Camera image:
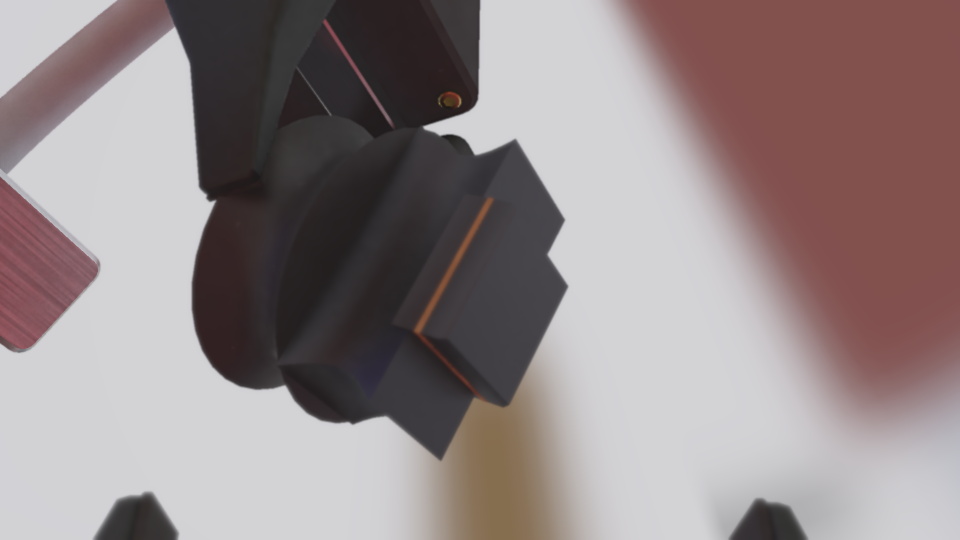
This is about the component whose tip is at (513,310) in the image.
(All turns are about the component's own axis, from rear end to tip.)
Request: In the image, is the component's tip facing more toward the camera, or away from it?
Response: toward
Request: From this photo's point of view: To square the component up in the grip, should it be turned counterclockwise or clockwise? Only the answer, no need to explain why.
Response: clockwise
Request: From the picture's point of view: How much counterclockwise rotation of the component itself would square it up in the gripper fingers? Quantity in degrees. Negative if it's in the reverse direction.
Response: -4
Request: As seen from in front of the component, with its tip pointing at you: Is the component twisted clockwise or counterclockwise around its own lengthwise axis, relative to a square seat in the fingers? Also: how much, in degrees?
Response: counterclockwise, 4°
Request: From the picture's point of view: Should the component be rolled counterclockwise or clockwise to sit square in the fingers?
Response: clockwise
